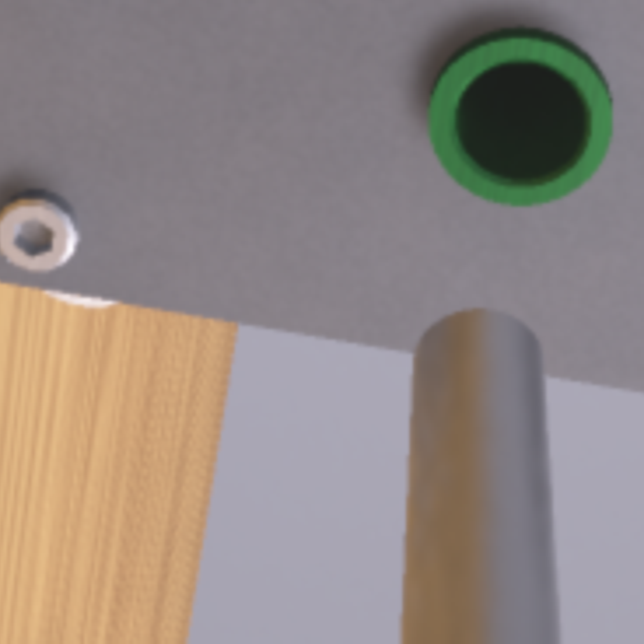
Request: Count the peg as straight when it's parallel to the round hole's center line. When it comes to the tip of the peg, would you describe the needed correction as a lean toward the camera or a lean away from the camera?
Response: Away
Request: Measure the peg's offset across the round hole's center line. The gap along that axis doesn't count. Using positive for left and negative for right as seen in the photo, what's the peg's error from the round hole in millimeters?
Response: +1.8 mm
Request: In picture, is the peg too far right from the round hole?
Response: No
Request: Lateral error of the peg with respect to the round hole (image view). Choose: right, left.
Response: Left
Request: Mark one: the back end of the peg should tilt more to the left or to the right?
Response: left
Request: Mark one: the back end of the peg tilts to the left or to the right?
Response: right
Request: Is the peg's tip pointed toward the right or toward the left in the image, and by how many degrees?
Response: Toward the left, 3°
